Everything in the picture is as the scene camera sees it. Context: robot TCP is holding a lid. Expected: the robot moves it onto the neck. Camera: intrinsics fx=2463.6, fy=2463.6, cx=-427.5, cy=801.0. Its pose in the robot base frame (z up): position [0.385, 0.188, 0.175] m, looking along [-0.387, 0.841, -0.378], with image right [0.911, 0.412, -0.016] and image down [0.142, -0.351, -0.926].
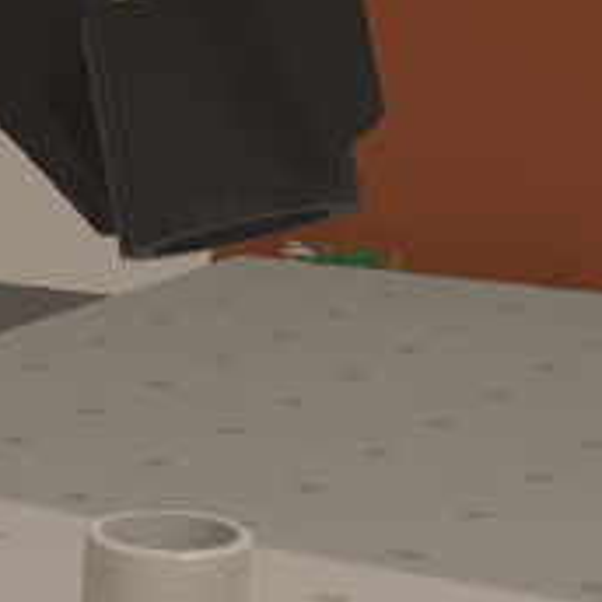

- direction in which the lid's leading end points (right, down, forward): [0.19, 0.98, 0.07]
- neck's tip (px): [169, 531]
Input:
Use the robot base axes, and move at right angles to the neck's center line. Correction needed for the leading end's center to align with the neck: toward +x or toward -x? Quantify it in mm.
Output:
-x, 3.4 mm
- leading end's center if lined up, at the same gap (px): [192, 239]
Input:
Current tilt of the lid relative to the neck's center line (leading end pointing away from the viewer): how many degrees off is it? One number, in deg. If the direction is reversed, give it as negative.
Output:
-15
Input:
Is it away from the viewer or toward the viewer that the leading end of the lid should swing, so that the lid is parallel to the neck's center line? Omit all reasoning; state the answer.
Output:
away
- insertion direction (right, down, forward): [0.02, 0.93, 0.38]
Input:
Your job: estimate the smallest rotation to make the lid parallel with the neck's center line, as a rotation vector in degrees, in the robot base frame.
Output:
[12, 16, 0]
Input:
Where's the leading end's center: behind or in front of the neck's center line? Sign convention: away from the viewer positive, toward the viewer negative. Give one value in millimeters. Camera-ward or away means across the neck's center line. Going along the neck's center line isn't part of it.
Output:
+4.7
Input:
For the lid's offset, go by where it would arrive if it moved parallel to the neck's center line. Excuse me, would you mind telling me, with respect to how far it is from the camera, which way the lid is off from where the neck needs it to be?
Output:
Too far from the camera
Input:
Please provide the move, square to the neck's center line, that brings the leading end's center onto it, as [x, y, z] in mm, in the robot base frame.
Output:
[-3.4, -5.4, 0.0]
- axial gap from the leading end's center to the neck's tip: 27.6 mm
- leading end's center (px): [240, 232]
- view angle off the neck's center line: 74°
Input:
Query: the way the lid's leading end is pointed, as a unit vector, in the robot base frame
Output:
[0.28, -0.21, -0.94]
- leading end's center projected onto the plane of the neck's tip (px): [216, 520]
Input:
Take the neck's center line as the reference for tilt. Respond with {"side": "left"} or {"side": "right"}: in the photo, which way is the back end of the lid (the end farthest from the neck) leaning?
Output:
{"side": "left"}
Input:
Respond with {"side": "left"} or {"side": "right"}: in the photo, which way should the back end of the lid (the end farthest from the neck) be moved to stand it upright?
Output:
{"side": "right"}
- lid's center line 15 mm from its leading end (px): [213, 70]
